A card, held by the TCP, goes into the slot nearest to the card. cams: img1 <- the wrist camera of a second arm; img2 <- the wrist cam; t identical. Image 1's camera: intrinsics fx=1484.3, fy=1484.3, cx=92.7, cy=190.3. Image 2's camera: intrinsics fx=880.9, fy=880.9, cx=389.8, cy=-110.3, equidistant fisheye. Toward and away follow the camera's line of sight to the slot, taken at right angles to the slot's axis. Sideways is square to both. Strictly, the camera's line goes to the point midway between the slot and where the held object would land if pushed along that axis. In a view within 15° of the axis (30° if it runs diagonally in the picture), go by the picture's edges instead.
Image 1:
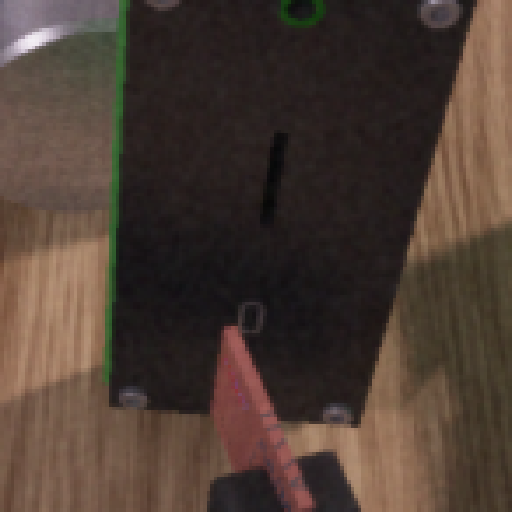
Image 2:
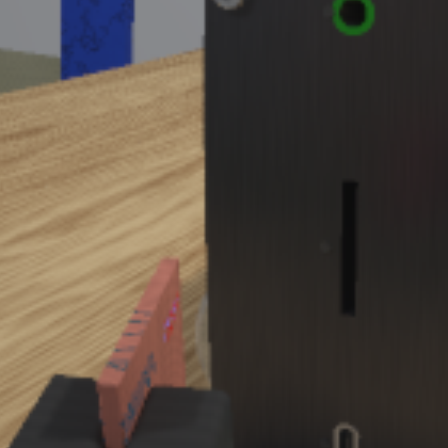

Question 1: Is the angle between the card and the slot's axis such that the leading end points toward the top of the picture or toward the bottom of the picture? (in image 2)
Up
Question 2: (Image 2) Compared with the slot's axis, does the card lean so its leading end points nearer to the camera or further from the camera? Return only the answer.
Further
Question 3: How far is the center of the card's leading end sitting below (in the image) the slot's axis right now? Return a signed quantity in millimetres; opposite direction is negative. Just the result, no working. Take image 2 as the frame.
-5.5
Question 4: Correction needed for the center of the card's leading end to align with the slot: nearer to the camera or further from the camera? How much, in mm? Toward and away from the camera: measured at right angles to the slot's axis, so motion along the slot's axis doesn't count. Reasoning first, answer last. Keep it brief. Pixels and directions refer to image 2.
Image 2: leading end at [175, 340], slot at [348, 250]
Image 1: leading end at [223, 370], slot at [273, 180]
Let g be the gap along the axis, d the offset away from image 2's camera, and s the offset downward in image 2
s ≈ -5.5 mm
In image 2 it looks 25.0 mm out along the axis: 0.49 g + 0.87 d + 0.03 s = 25.0
In image 1 it looks 30.2 mm out along the axis: 0.73 g + 0.43 d + 0.53 s = 30.2
Solving: g = 42.4 mm, d = 5.1 mm
Answer: 5.1 mm nearer
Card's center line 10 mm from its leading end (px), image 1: [244, 422]
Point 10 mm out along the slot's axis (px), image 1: [273, 223]
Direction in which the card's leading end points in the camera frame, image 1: [-0.28, -0.73, 0.62]
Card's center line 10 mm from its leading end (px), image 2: [160, 377]
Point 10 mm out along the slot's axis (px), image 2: [325, 270]
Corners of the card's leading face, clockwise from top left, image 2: [162, 256], [179, 257], [188, 416], [173, 414]
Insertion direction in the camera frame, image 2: [0.32, 0.05, 0.95]
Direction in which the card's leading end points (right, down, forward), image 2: [-0.05, 0.02, 1.00]
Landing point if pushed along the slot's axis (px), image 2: [305, 243]
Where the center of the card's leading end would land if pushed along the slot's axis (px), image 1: [228, 177]
